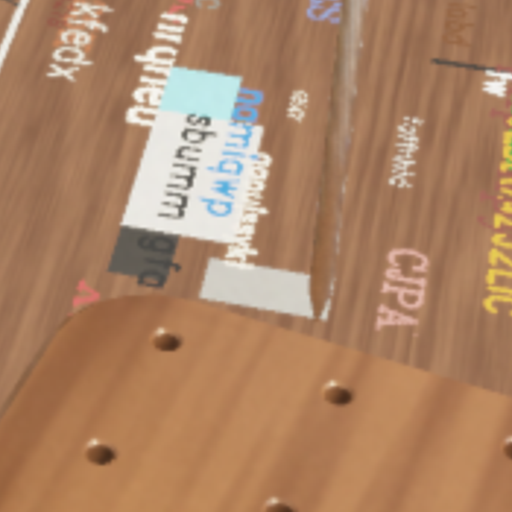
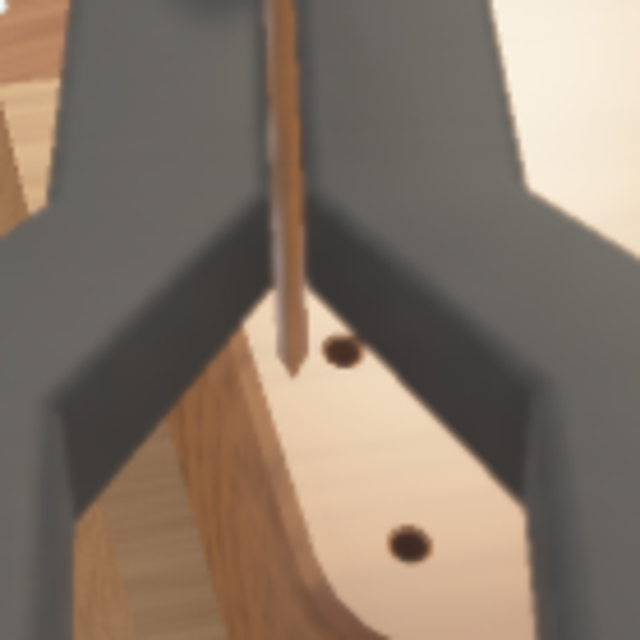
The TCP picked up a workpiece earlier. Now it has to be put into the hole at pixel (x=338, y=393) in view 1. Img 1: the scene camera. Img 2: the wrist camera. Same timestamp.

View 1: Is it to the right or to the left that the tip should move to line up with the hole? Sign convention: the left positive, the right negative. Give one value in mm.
-3

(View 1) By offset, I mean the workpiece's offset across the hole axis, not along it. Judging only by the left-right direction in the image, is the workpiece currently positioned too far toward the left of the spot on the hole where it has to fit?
Yes

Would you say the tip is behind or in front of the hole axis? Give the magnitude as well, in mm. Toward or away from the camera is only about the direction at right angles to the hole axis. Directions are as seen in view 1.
Behind, 6 mm

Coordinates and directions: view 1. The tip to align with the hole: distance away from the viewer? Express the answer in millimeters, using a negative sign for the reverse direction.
-6

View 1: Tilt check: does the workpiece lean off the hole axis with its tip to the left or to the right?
Right

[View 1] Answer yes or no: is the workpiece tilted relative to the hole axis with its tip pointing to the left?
No

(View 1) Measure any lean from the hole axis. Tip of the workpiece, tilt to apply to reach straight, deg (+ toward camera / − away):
-9°
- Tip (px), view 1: (316, 321)
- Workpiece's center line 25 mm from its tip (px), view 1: (346, 66)
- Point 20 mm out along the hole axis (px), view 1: (371, 215)
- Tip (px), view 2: (293, 377)
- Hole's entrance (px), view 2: (343, 351)
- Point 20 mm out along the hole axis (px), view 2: (378, 150)
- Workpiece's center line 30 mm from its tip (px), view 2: (282, 99)
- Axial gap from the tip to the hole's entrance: 3 mm
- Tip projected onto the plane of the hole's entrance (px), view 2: (288, 406)
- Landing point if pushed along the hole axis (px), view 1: (312, 346)

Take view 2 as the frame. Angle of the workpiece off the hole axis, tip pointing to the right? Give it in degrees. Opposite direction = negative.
6

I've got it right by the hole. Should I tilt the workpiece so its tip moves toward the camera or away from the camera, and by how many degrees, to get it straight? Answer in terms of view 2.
Tip toward the camera, 7°

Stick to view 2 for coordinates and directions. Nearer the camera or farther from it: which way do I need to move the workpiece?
Farther from it.

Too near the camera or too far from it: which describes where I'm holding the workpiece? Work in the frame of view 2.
Too near the camera.
